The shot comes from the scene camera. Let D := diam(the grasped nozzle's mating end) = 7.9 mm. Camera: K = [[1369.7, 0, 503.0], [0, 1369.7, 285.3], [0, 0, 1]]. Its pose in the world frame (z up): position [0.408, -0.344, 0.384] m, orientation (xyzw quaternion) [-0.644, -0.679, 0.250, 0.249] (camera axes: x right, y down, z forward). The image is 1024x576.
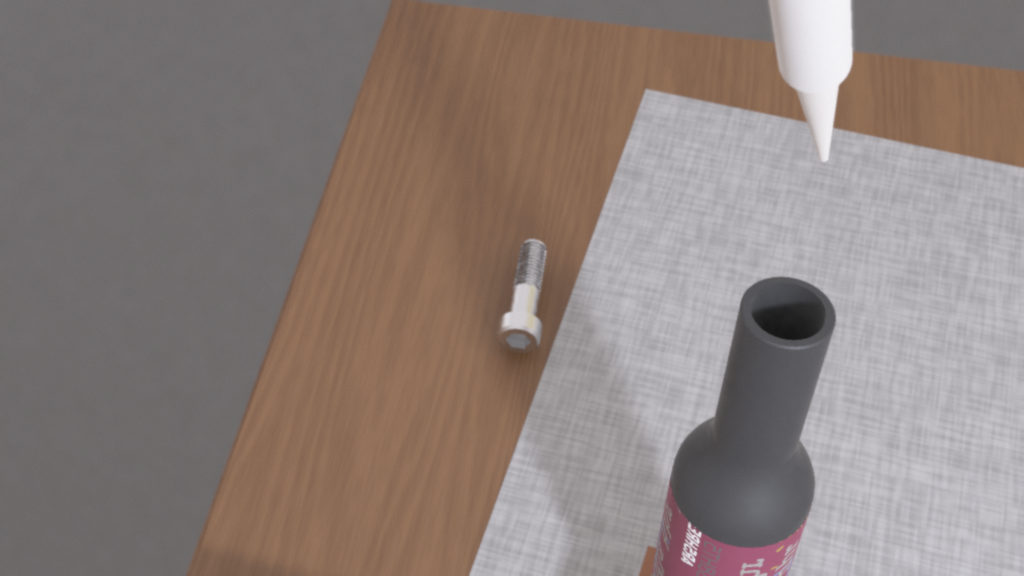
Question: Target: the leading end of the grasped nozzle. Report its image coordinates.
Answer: (823, 157)
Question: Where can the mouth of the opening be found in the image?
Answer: (788, 310)
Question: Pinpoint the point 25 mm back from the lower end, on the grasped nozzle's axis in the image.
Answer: (819, 106)
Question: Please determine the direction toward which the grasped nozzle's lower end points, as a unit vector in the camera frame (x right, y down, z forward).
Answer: [0.25, 0.26, 0.93]
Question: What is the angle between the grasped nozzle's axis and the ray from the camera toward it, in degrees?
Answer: 20
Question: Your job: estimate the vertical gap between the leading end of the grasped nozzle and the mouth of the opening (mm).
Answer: 43.0
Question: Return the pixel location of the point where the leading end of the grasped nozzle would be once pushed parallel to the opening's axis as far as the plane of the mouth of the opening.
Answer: (783, 309)
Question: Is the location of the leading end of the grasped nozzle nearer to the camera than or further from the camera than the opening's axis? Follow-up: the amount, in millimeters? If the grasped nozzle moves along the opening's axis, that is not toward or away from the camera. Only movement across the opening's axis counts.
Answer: 0.1 mm further
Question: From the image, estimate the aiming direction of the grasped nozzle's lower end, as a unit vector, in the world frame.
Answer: [-0.44, 0.24, -0.87]
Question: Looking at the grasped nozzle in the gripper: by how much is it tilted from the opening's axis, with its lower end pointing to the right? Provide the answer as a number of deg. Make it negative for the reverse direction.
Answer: 7
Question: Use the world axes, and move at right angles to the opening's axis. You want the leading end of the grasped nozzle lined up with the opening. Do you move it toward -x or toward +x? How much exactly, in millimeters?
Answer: 0.4 mm +x
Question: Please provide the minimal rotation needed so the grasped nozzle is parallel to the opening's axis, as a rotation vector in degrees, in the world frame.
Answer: [-15, -26, 0]
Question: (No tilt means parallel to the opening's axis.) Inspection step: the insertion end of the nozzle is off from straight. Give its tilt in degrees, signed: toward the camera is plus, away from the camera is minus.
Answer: -29°
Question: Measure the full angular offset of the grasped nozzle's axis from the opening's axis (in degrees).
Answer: 30
